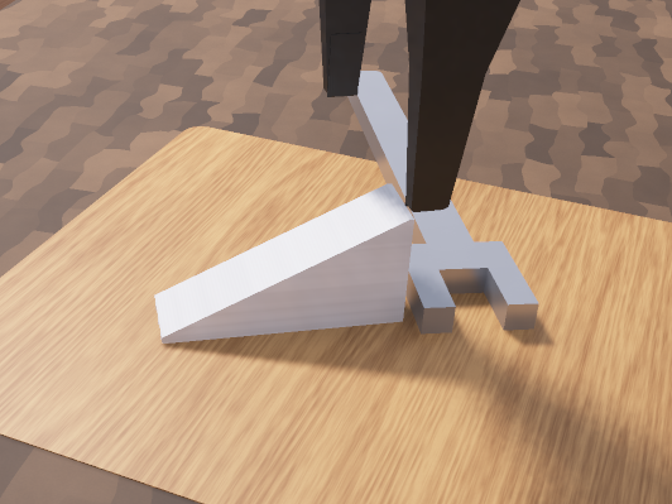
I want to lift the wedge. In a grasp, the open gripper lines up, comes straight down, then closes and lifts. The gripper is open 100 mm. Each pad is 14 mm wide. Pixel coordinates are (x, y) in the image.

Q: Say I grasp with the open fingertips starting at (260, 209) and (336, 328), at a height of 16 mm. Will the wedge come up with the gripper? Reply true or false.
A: true
